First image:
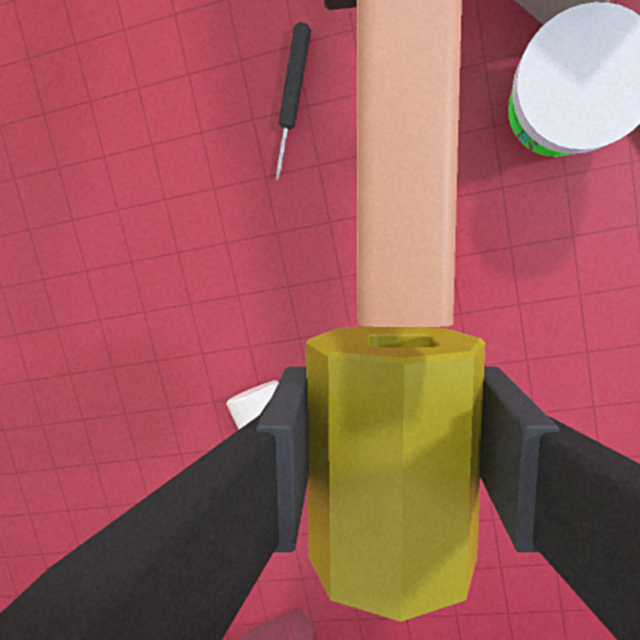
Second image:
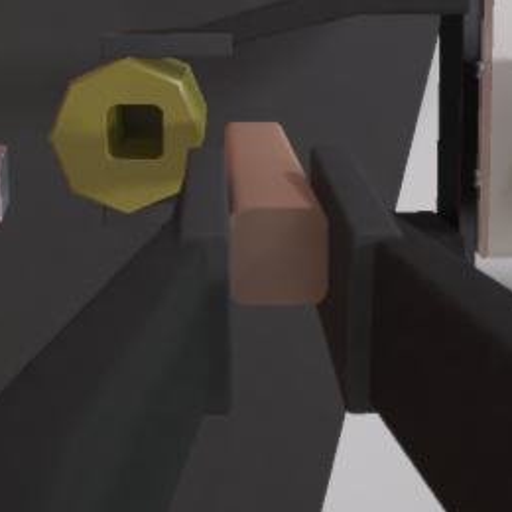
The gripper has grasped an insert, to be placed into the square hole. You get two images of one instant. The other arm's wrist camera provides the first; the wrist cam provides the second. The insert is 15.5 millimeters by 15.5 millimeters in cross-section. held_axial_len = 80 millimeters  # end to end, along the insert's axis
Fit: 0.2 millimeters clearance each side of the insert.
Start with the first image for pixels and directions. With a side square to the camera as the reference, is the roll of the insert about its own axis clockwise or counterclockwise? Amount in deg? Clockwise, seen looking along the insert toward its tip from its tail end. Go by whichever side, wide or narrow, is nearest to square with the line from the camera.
6 degrees counterclockwise

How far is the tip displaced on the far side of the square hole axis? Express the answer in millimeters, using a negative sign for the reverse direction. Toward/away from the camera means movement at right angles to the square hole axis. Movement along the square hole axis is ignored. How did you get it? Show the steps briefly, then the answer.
The first image: tip at [402, 319], square hole at [402, 340]
The second image: tip at [253, 150], square hole at [134, 132]
Let g be the gap along the axis, d the offset away from the first image's camera, and s the offset to the right in the first image
s ≈ 0.0 mm
In the first image it looks 3.6 mm out along the axis: 0.98 g + 0.19 d = 3.6
In the second image it looks 29.5 mm across the axis (right is positive): -0.89 d - 0.46 s = 29.5
Solving: g = 10.1 mm, d = -33.1 mm
=> -33.1
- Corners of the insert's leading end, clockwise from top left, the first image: [357, 313], [439, 313], [456, 326], [357, 326]
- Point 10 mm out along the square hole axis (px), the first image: [402, 299]
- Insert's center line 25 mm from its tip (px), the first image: [404, 170]
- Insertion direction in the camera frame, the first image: [0.00, 0.99, 0.14]
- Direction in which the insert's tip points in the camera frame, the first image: [0.00, 0.99, 0.13]
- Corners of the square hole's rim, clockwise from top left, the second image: [105, 105], [162, 104], [162, 159], [107, 160]
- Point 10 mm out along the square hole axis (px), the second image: [130, 139]
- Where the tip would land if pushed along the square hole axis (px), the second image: [251, 142]
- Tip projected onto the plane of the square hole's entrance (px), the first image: [401, 376]
